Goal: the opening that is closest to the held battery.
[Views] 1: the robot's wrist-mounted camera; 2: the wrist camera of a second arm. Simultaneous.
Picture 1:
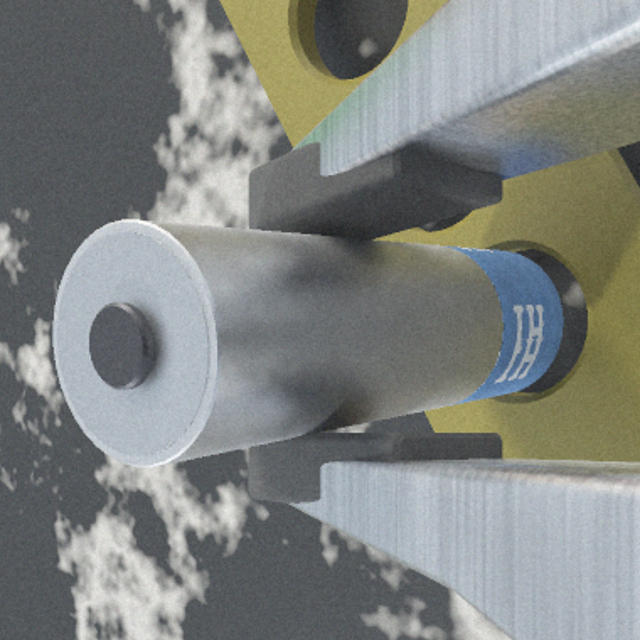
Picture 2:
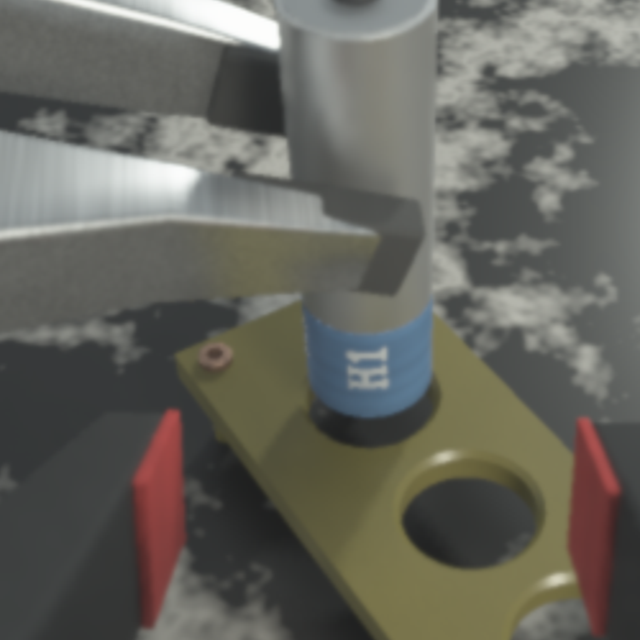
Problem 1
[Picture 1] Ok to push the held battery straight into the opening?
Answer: Yes. It's lined up and straight, so push it straight in.
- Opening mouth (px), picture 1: [513, 323]
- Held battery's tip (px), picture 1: [496, 323]
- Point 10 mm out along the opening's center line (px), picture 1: [483, 324]
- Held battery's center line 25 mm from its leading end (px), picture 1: [407, 328]
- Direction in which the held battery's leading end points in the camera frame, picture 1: [0.58, -0.13, 0.81]
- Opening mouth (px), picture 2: [370, 394]
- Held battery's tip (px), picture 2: [370, 372]
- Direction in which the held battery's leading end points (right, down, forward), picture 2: [0.00, 0.64, 0.77]
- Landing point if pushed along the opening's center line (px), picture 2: [370, 395]
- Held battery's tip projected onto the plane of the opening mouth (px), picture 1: [513, 322]
